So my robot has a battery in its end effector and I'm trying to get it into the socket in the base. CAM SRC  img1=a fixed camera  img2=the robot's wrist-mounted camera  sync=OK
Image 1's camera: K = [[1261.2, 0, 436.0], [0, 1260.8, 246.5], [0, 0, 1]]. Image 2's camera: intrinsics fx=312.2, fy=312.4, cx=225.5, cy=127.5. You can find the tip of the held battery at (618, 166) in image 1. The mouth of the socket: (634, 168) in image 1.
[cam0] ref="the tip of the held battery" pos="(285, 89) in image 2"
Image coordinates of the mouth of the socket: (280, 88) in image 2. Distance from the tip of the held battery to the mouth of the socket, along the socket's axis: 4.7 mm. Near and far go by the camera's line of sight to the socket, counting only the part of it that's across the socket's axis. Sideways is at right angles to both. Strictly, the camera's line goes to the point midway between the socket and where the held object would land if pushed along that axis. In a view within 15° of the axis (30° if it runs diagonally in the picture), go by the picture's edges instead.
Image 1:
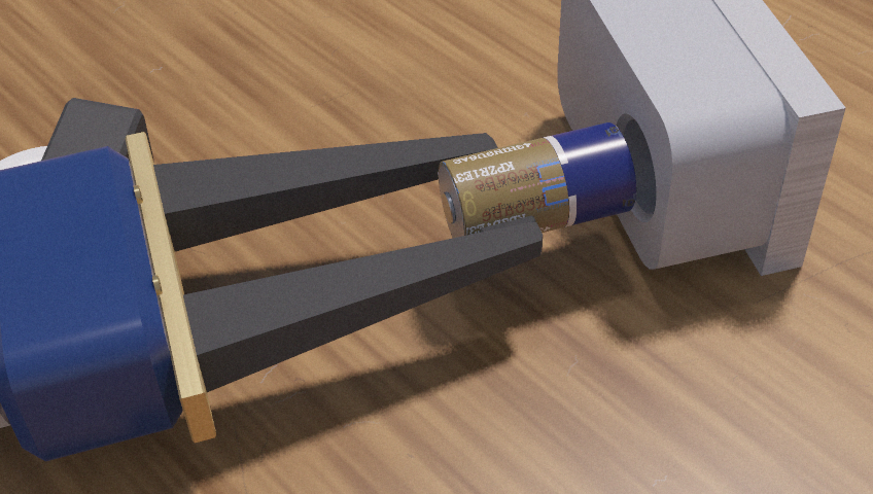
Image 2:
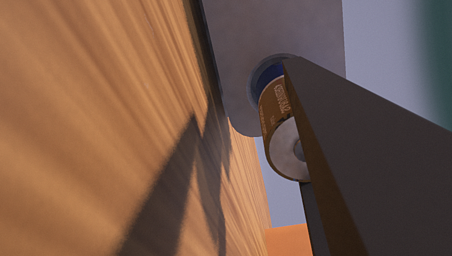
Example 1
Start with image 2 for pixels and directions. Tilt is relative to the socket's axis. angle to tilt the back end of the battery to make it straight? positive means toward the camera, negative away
+2°

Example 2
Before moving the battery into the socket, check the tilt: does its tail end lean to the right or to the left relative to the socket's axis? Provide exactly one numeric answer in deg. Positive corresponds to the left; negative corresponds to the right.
1
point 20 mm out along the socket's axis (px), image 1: (568, 182)
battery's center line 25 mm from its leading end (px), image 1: (536, 186)
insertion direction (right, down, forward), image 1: [0.96, -0.21, 0.16]
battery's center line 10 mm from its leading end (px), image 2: (288, 97)
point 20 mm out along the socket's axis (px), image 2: (287, 103)
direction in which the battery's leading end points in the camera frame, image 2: [0.03, -0.46, 0.89]
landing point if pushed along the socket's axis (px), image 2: (283, 86)
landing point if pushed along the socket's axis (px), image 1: (634, 163)
